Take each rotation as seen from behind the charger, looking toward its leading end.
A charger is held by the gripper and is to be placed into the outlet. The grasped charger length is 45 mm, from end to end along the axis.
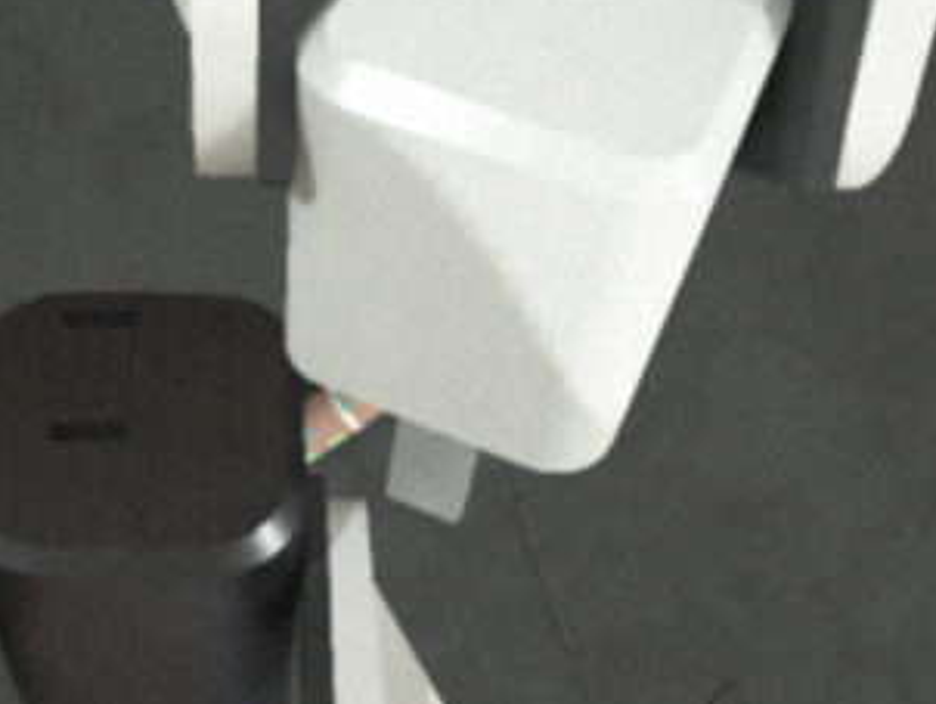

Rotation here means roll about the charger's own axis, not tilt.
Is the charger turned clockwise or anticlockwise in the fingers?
clockwise
